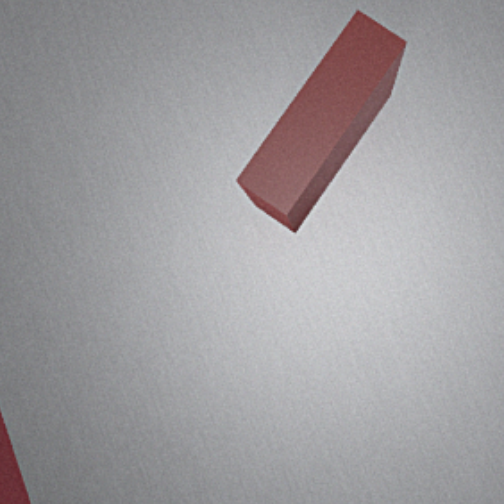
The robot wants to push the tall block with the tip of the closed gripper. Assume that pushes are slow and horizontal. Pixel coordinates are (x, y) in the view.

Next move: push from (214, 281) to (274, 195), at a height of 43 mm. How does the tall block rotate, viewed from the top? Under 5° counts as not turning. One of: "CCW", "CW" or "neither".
neither
